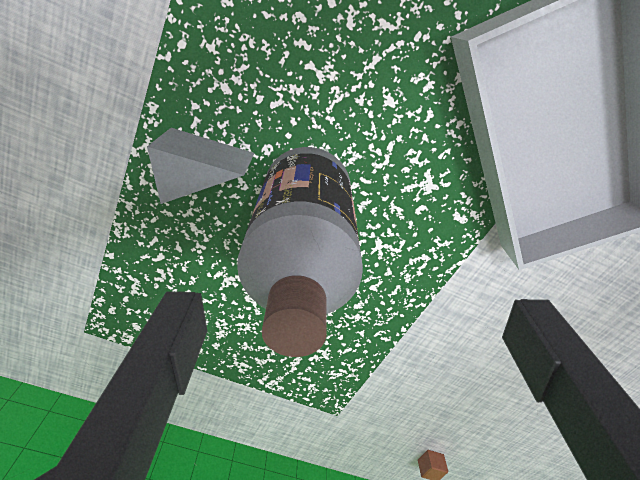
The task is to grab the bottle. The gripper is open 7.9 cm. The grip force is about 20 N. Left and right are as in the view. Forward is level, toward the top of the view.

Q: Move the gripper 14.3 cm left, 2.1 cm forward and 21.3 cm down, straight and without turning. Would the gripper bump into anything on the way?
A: Yes.

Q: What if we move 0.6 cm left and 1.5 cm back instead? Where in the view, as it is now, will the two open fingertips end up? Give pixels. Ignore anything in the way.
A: [192, 352] and [474, 358]

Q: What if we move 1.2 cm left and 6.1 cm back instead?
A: [197, 450] and [430, 455]

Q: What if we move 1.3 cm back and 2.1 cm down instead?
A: [227, 299] and [471, 304]

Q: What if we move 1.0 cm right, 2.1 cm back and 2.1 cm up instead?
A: [234, 437] and [563, 444]

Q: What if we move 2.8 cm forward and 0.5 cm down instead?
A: [192, 204] and [527, 212]

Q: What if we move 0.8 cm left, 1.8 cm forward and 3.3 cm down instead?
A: [198, 195] and [453, 200]

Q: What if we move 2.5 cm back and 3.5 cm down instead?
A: [239, 301] and [452, 305]
